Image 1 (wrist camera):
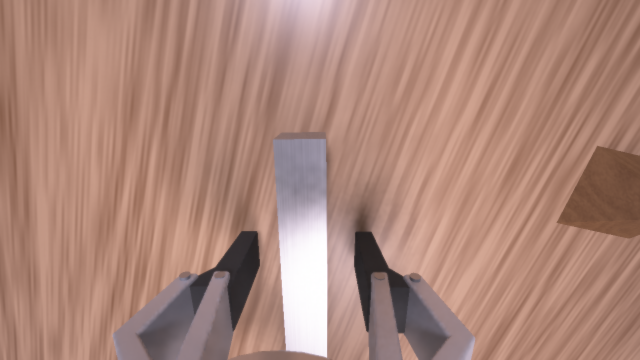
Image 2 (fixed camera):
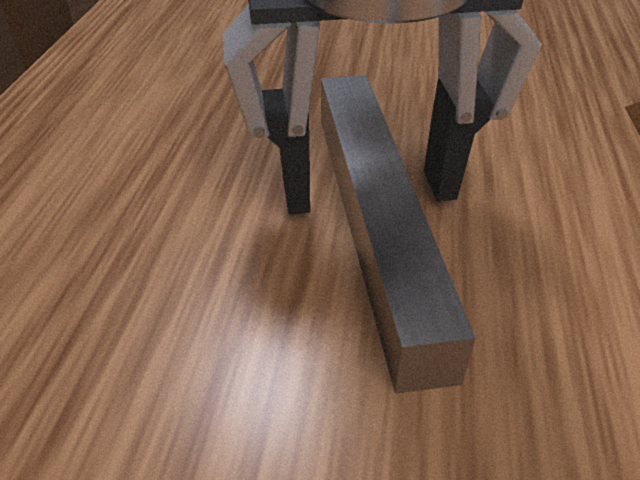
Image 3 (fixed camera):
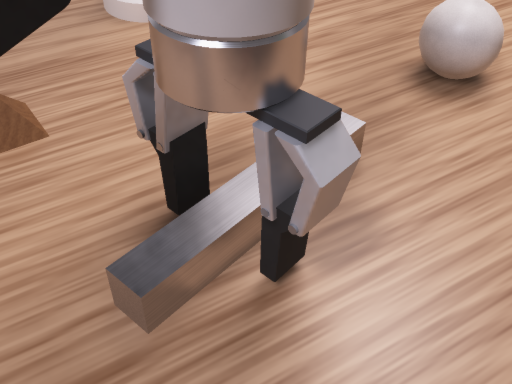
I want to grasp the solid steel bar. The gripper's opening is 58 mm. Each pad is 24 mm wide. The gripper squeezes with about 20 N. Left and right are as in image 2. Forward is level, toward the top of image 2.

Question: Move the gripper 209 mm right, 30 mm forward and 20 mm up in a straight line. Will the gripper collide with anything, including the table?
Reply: Yes.
